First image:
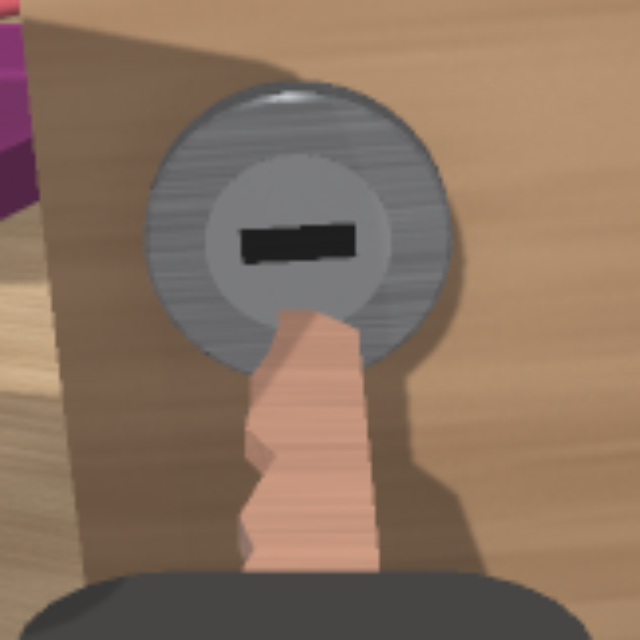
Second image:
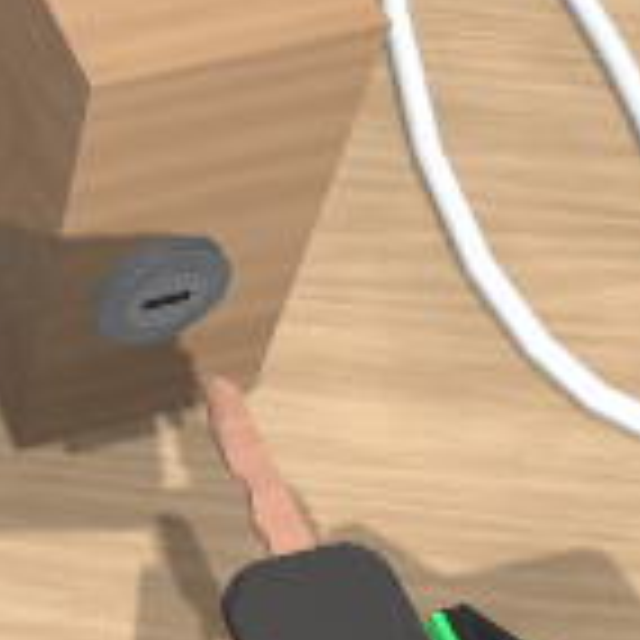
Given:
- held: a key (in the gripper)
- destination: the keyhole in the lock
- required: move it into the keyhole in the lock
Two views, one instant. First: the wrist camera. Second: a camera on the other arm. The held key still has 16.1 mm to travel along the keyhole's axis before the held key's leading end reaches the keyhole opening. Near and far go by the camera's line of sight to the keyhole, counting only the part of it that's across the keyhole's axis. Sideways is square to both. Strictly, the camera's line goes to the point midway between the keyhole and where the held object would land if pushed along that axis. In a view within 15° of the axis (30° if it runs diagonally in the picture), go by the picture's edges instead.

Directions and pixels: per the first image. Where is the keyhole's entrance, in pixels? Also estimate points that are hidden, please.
(298, 243)
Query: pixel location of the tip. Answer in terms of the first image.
(296, 325)
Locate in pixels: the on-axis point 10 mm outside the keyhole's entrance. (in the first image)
(299, 292)
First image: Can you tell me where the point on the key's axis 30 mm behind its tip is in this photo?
(302, 561)
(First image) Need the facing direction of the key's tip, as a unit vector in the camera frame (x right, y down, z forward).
[0.00, -0.25, 0.97]
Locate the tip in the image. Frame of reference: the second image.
(204, 378)
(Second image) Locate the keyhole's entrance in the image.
(166, 300)
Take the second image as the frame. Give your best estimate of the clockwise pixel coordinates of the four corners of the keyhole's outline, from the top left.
(143, 301), (192, 289), (188, 300), (140, 311)
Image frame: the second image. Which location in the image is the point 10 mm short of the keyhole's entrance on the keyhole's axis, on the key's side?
(190, 348)
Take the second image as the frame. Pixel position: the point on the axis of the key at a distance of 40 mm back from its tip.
(308, 594)
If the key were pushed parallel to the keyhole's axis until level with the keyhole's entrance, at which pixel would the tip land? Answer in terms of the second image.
(165, 300)
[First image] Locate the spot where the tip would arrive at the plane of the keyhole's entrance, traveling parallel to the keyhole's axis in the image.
(295, 243)
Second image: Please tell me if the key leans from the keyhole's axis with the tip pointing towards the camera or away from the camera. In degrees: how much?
towards, 2 degrees
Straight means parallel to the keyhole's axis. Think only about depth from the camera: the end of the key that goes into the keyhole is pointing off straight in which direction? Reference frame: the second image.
Toward the camera
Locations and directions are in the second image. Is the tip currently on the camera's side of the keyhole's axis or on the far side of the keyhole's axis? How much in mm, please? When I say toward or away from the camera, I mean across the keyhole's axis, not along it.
0 mm
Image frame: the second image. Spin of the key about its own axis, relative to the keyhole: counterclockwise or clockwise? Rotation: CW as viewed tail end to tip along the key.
clockwise
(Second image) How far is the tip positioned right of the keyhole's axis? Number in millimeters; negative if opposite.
0
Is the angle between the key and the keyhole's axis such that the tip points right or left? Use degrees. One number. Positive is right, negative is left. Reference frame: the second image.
+1
